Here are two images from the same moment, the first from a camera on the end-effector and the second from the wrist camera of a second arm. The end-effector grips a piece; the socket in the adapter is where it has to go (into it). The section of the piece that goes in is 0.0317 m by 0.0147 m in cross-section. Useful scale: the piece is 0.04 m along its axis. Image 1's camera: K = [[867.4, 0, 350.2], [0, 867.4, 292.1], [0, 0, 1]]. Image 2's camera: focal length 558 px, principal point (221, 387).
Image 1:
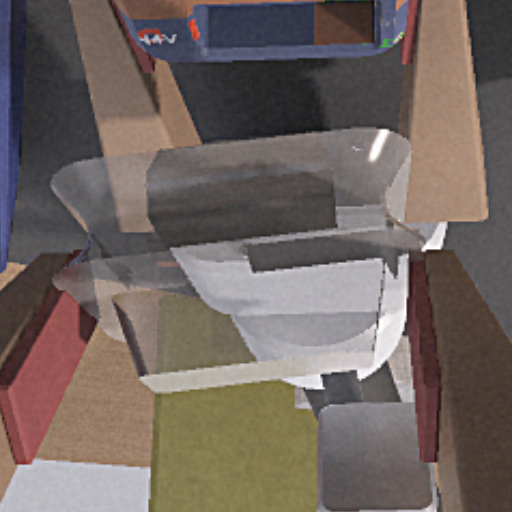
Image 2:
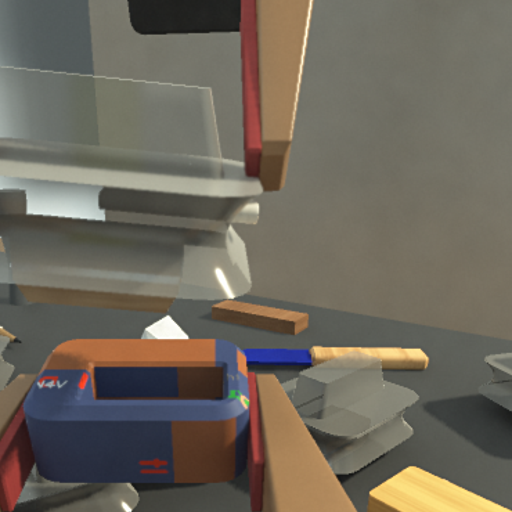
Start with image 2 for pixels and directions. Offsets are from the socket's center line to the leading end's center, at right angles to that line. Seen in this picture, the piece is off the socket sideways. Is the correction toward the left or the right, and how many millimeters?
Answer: Toward the right, 10 mm
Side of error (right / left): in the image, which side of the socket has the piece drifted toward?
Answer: Left
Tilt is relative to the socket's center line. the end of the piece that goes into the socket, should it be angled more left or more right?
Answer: right
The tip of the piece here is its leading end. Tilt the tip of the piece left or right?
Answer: Right
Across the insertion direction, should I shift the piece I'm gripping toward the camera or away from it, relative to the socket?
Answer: I should shift it away from the camera.
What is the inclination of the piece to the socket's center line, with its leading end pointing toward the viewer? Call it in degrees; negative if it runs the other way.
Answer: 3
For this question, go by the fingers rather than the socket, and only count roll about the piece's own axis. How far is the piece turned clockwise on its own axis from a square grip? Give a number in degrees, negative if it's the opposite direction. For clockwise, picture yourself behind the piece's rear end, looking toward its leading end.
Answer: 0
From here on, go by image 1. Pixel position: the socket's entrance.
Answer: (286, 29)
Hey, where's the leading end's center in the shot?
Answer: (241, 157)
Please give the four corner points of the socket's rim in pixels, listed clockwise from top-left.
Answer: (189, 8), (376, 2), (375, 47), (204, 53)
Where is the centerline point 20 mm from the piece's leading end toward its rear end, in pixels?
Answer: (250, 260)
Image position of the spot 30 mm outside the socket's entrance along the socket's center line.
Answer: (288, 183)
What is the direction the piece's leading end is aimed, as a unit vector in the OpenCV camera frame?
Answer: [-0.12, -0.95, 0.30]
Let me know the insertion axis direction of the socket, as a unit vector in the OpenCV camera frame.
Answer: [-0.03, -0.97, 0.24]
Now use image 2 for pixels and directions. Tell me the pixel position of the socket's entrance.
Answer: (154, 379)
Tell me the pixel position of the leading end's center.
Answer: (102, 296)
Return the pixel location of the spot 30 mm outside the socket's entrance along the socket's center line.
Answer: (145, 256)
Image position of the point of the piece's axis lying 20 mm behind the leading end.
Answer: (102, 196)
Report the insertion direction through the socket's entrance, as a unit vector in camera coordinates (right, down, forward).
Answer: [0.00, 0.85, 0.53]
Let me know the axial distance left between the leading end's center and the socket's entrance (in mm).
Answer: 23
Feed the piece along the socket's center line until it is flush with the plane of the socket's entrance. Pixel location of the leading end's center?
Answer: (114, 389)
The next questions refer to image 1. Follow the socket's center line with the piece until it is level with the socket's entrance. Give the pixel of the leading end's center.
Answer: (241, 43)
